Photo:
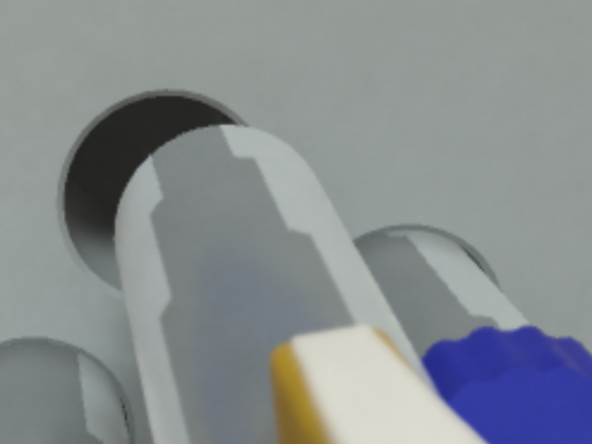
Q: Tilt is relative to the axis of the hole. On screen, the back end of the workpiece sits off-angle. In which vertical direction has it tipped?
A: Down
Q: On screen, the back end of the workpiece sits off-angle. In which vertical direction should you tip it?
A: Up
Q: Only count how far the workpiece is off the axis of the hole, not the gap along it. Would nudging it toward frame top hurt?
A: Yes
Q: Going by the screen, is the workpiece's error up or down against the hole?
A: The error is up on the screen.
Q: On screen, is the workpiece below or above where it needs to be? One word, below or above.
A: above
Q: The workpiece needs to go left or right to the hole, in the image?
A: Left
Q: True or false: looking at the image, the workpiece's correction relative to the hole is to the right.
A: False
